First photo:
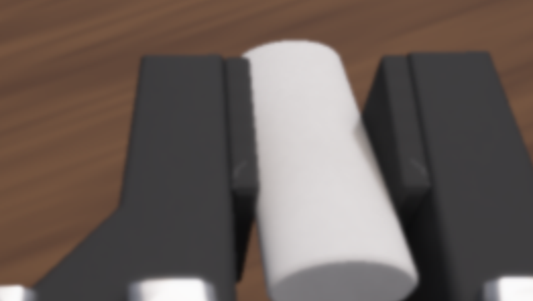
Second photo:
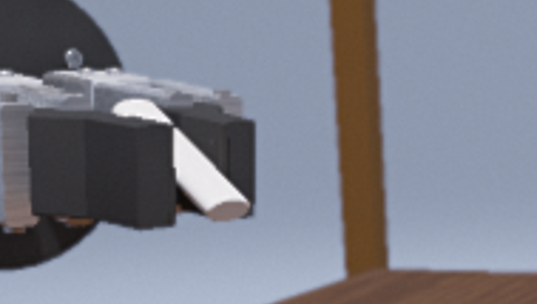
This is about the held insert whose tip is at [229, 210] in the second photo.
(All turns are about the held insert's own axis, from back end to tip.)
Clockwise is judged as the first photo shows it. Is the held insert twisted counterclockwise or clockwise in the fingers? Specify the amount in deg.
Counterclockwise, 5.2°

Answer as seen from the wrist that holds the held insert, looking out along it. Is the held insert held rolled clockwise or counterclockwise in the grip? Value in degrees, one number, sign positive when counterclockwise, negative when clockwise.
5.2

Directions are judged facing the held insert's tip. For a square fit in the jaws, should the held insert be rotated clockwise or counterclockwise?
Counterclockwise

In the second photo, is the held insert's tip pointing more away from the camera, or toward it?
Toward

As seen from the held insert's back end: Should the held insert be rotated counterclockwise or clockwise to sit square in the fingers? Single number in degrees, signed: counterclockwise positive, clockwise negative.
-5.2
